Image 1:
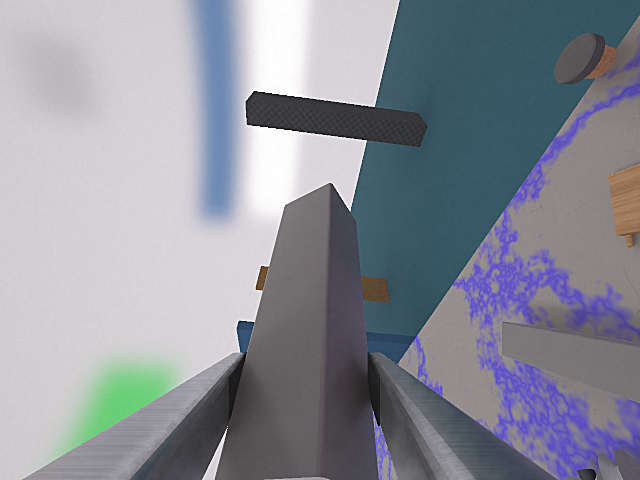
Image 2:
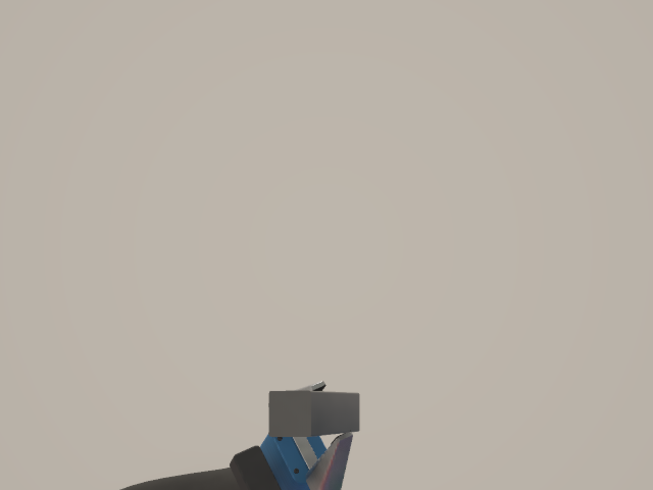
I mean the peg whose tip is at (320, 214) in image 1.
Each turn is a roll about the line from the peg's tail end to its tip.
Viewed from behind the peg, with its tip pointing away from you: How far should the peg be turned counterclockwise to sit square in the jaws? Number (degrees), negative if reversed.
-30.8
